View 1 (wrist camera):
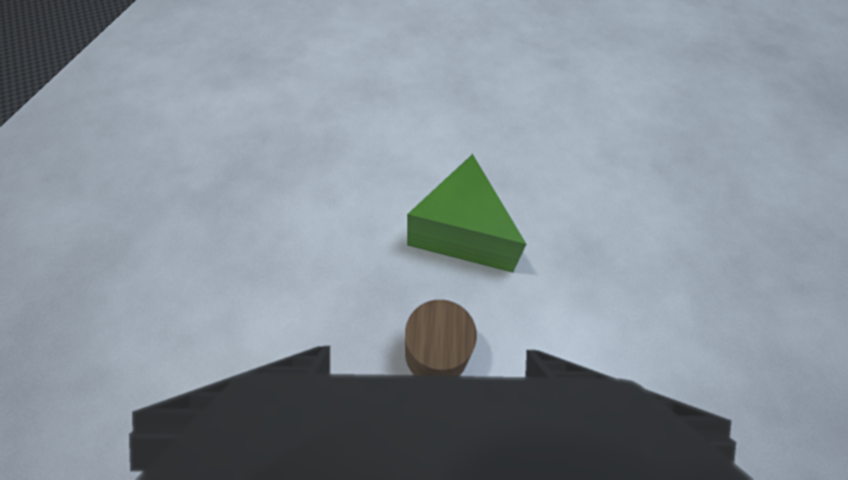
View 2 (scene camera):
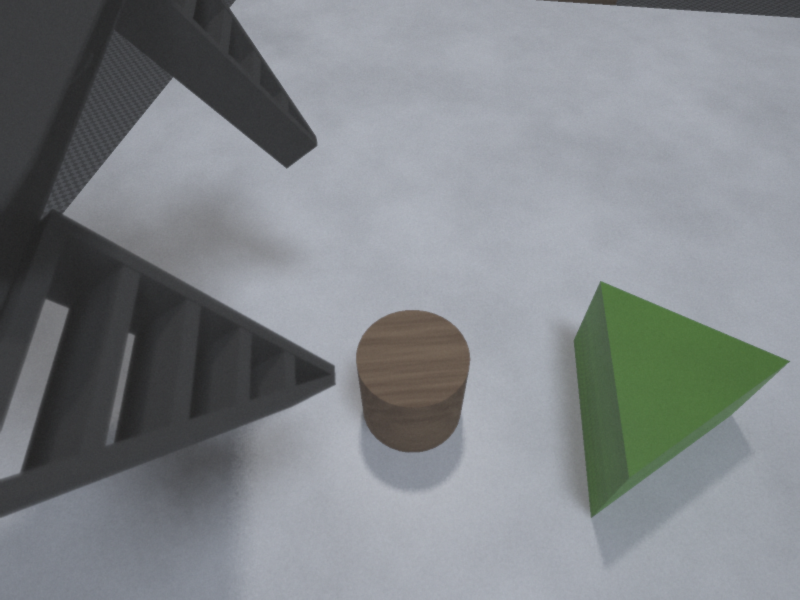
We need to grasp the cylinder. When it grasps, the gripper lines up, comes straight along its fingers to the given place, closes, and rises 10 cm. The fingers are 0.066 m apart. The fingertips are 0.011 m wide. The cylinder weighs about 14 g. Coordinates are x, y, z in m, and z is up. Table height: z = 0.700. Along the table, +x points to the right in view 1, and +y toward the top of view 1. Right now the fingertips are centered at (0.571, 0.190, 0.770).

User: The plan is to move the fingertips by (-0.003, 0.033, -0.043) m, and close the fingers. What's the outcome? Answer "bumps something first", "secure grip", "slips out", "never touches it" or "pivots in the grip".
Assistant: secure grip

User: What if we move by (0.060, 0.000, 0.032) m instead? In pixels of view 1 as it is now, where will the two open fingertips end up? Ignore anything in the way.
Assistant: (528, 335) and (759, 339)

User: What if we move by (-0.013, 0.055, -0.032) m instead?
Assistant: (323, 258) and (468, 261)

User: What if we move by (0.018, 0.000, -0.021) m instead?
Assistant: (385, 376) and (559, 379)

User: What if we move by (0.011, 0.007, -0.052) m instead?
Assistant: (374, 377) and (522, 380)

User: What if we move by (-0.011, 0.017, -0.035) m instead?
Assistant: (320, 343) and (476, 346)

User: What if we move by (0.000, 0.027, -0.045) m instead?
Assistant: (350, 328) and (496, 331)

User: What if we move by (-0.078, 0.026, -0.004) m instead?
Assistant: (124, 292) and (306, 295)
